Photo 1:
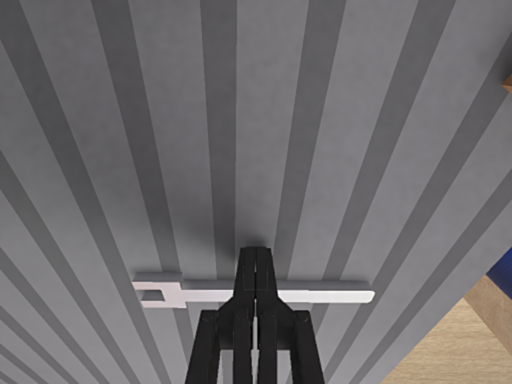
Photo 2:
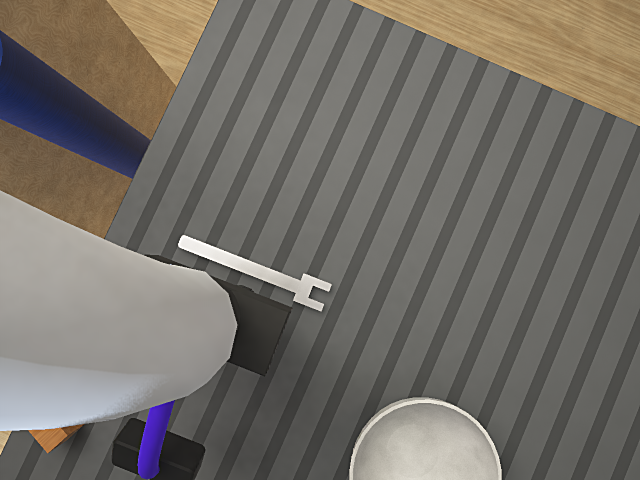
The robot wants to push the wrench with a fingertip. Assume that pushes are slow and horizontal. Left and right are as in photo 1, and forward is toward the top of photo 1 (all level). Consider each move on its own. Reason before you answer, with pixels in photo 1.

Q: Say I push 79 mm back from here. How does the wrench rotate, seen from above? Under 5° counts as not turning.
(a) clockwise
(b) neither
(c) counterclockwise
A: Center of mass: (244, 290)
Path: (255, 260) to (255, 325)
Looking along the push, its line passes 8 mm left of the center of mass.
Pushing on the left turns it clockwise.
Answer: a

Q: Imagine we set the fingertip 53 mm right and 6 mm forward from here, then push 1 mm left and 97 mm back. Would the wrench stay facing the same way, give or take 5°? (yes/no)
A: Center of mass: (244, 290)
Path: (340, 253) to (316, 332)
Looking along the push, its line passes 60 mm left of the center of mass.
Pushing on the left turns it clockwise.
Answer: no

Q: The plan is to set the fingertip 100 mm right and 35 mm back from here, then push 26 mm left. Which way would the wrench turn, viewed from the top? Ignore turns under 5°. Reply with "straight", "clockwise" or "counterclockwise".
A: Center of mass: (244, 290)
Path: (395, 294) to (359, 294)
Looking along the push, its line passes 2 mm left of the center of mass.
That leaves almost no lever to turn it.
Answer: straight

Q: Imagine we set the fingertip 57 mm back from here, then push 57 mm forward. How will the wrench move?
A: Center of mass: (244, 290)
Path: (255, 310) to (255, 260)
Looking along the push, its line passes 8 mm right of the center of mass.
Pushing on the right turns it counterclockwise.
Answer: It slides, and turns counterclockwise by about 25° (seen from above).

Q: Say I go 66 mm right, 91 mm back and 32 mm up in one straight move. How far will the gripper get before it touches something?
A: Path of the gripper's tip: (255, 260) to (345, 379)
Height above the table: 4 mm to 36 mm
Nothing is in the way.
Answer: All the way

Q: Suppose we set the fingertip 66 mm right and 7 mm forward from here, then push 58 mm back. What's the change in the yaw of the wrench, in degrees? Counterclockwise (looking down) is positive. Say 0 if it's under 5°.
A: Center of mass: (244, 290)
Path: (363, 253) to (343, 306)
Looking along the push, its line passes 74 mm left of the center of mass.
Pushing on the left turns it clockwise.
Answer: -19

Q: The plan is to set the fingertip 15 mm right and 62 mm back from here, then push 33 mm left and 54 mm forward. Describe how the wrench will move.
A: Center of mass: (244, 290)
Path: (274, 313) to (227, 269)
Looking along the push, its line passes 4 mm right of the center of mass.
The fingertip meets that side 32° from head-on, so it slides along it, and the force ends up right of the center of mass.
That turns it counterclockwise.
Answer: It slides, and turns counterclockwise by about 25° (seen from above).

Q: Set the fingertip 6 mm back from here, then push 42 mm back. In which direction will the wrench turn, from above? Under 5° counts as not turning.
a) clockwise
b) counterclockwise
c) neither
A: Center of mass: (244, 290)
Path: (255, 266) to (255, 303)
Looking along the push, its line passes 8 mm left of the center of mass.
Pushing on the left turns it clockwise.
Answer: a
